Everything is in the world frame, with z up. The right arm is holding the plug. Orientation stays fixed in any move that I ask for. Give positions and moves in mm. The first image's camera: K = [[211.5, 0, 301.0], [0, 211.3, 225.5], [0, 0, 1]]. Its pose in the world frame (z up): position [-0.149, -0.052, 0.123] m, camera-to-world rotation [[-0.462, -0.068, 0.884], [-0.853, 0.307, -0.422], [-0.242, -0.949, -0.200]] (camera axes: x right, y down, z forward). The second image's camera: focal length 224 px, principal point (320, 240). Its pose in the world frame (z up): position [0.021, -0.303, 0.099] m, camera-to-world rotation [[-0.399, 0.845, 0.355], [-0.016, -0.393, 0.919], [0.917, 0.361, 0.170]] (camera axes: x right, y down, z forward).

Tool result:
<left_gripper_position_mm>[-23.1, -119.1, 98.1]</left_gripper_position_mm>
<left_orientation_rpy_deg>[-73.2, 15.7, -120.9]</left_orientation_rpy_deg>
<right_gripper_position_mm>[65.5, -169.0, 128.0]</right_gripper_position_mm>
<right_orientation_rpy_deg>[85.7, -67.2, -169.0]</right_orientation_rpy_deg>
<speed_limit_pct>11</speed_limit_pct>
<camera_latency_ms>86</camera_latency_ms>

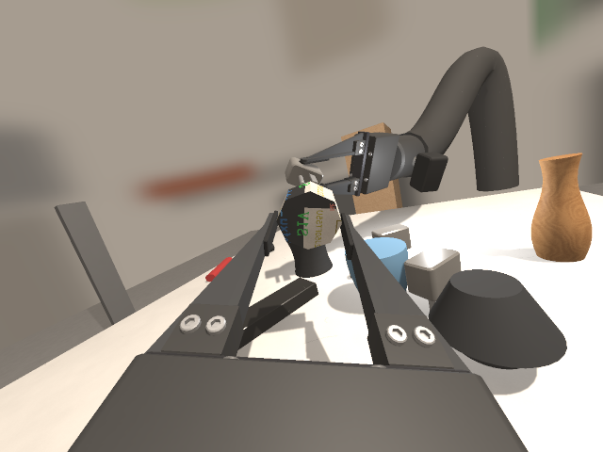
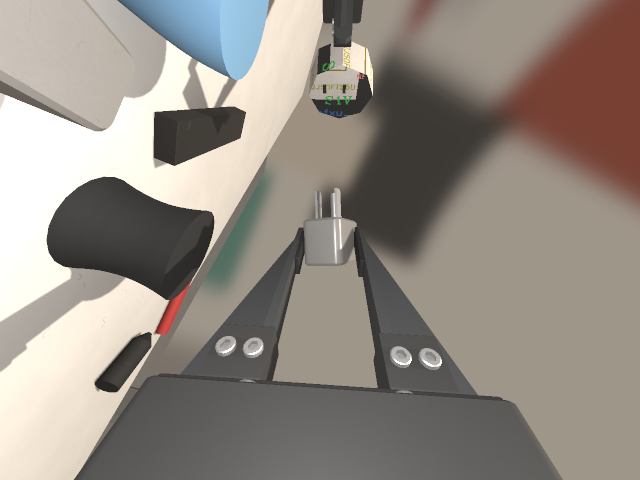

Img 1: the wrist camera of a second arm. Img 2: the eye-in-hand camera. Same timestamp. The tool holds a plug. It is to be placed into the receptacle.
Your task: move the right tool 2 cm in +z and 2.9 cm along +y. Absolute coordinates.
[65.5, -140.0, 148.0]
